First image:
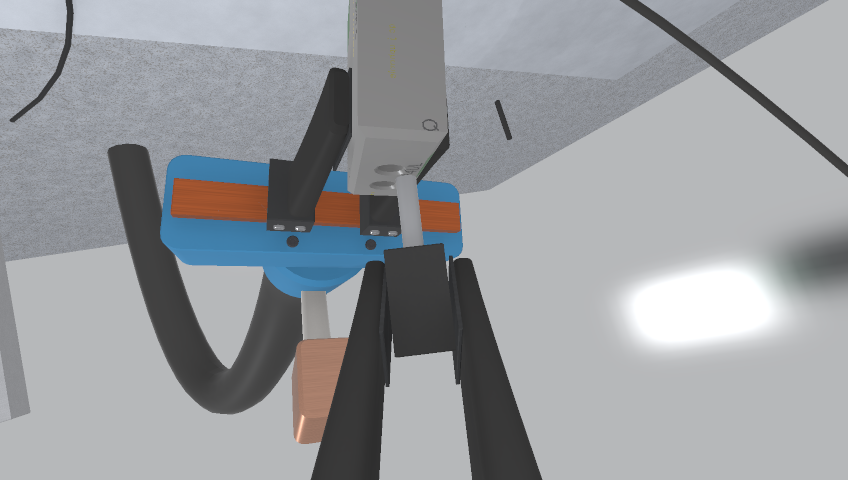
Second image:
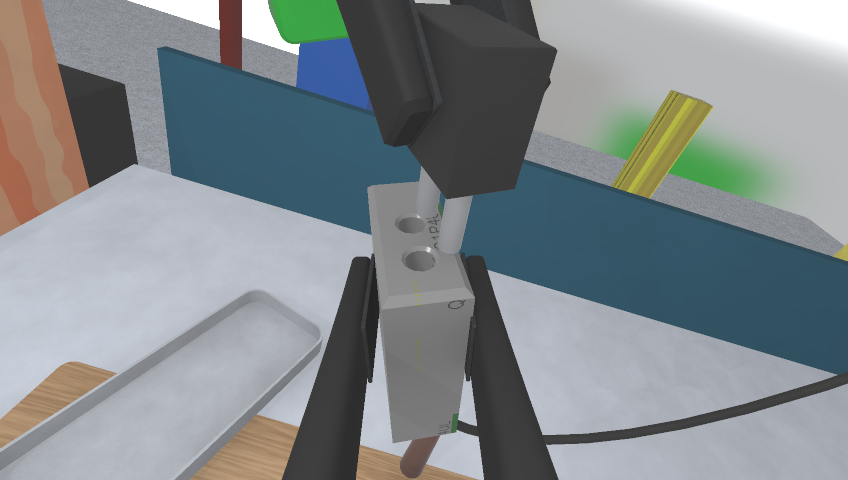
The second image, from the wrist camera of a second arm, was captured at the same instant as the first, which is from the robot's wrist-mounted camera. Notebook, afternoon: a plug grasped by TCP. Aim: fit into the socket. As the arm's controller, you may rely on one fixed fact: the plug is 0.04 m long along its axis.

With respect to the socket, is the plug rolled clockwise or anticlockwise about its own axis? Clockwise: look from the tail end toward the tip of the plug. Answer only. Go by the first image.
anticlockwise
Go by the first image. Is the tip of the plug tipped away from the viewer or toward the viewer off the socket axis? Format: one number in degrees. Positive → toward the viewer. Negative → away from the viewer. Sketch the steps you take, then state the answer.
If it were straight, the plug would be seen about 72° from end-on
It's seen about 75° from end-on
Its tail end leans 75 - 72 = 3° away from the viewer, so its tip points toward the viewer
Answer: 3
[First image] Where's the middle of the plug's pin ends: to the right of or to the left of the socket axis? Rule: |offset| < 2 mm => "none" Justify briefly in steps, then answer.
Tip at (406,184), socket at (386,178)
Gap along the axis ≈ 1.7 mm
Pushed straight in, it lands at (406,178)
Its miss has a component of 19.5 px to the right
Scale that way ≈ 3.99 px/mm
Offset = 19.5 / 3.99 = 4.9 mm
Answer: right
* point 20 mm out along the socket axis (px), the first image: (388,257)
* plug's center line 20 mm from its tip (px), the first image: (415,263)
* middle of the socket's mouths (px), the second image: (415,239)
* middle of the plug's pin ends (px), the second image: (437,228)
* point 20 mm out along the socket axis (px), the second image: (415,154)
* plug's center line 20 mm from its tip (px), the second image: (451,142)
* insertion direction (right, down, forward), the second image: [-0.01, 0.77, 0.64]
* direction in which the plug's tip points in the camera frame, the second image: [-0.11, 0.76, 0.65]
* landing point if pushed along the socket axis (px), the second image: (436,234)
